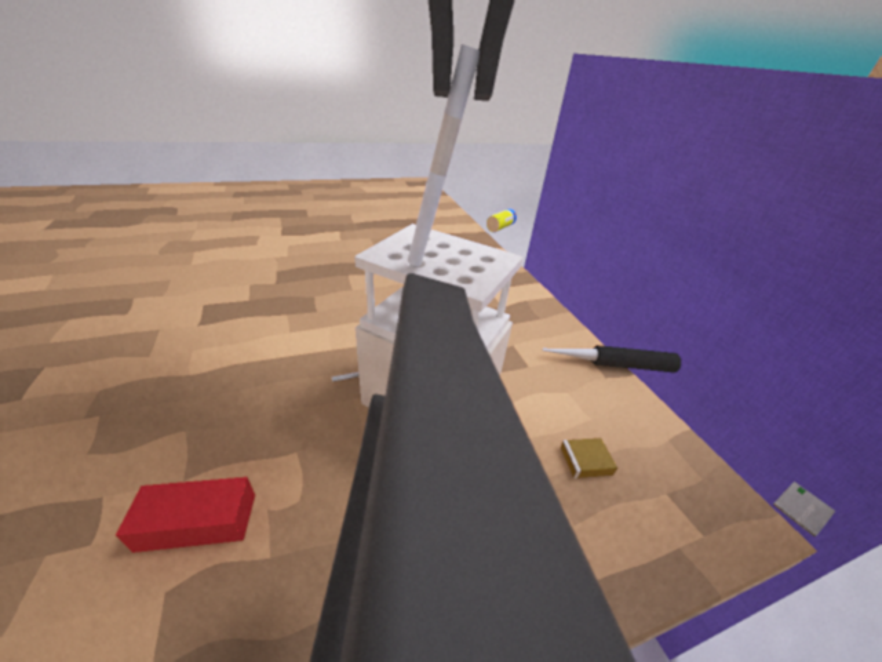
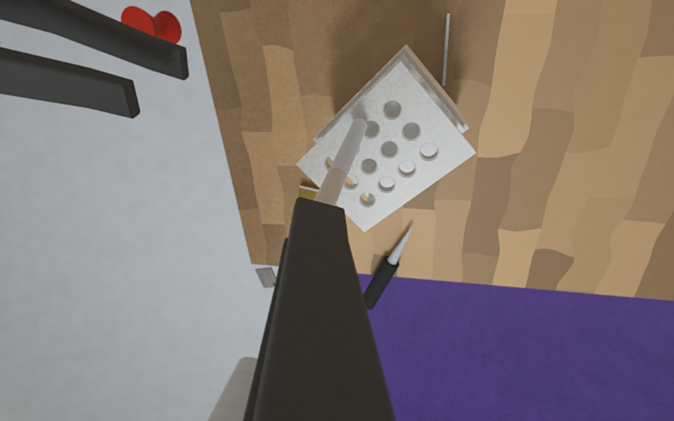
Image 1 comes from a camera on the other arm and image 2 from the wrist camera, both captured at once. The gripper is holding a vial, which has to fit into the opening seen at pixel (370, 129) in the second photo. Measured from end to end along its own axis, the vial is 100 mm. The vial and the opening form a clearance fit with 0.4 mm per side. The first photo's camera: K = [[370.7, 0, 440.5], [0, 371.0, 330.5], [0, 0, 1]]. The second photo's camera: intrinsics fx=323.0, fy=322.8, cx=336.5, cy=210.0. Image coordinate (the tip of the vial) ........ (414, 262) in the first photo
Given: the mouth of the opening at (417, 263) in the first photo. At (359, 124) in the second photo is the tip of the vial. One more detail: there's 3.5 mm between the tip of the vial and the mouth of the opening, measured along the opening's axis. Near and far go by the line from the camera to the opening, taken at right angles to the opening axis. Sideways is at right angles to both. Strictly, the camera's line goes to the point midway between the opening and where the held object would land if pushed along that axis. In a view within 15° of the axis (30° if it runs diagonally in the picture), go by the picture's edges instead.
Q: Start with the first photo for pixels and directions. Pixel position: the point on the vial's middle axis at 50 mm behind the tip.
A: (438, 172)

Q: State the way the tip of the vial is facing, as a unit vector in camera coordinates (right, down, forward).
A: [-0.27, 0.76, 0.59]

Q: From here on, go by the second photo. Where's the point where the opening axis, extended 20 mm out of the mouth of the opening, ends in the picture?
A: (365, 139)

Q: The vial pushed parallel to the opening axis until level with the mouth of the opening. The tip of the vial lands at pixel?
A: (360, 123)

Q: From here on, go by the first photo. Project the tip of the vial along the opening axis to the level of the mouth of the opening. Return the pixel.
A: (414, 268)

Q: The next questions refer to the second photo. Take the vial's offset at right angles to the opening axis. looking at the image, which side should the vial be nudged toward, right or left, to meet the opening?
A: right

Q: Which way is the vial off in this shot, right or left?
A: It's off to the left.

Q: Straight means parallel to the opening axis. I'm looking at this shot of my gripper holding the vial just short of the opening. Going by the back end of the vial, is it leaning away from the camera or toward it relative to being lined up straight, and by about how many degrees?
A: Away from the camera, 11.6°

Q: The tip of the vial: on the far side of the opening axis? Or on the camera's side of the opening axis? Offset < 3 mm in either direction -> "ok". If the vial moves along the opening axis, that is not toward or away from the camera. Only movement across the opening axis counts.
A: ok
